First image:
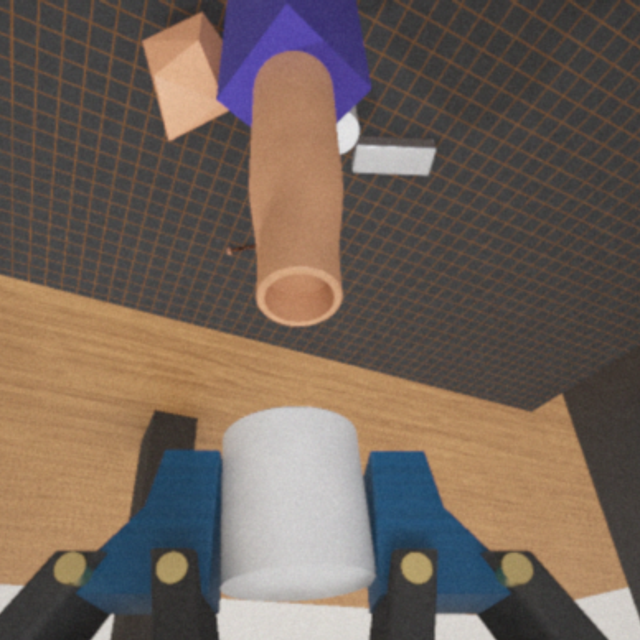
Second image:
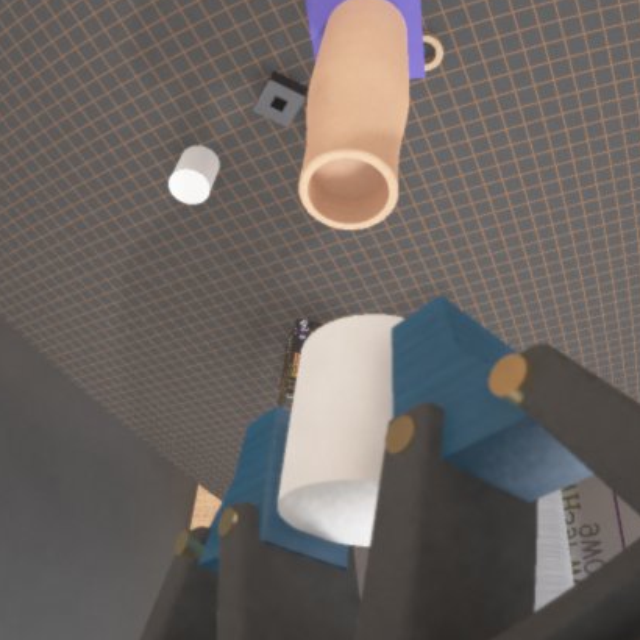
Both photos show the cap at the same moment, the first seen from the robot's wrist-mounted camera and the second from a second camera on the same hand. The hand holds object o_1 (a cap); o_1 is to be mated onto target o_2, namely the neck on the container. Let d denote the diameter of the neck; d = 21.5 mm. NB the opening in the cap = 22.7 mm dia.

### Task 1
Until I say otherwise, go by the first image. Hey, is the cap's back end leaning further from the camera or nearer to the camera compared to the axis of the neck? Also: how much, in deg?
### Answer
0°

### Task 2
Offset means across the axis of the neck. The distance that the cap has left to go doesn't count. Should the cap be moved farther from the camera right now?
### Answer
Yes

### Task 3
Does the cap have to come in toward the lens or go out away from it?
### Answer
out

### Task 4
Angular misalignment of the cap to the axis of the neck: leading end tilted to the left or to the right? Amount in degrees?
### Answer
3° left

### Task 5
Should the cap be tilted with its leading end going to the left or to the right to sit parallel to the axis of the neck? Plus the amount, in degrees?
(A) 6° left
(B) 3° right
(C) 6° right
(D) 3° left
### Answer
B

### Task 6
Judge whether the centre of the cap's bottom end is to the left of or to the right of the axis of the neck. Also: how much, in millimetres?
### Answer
2.8 mm left

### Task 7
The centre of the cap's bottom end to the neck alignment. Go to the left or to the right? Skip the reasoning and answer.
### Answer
Right
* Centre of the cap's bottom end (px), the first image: (289,439)
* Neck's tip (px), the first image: (299,299)
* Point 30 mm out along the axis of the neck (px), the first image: (302,401)
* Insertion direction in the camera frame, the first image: [-0.02, -0.85, 0.53]
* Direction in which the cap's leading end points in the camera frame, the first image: [-0.07, -0.84, 0.53]
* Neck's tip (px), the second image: (348,192)
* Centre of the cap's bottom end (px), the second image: (378,363)
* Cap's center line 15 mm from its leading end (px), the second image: (373,443)
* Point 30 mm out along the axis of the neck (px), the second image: (338,292)
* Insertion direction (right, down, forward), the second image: [0.02, -0.74, 0.68]
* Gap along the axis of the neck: 43.5 mm
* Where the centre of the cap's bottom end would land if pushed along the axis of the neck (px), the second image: (383,204)
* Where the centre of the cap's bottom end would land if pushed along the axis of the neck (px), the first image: (287,277)
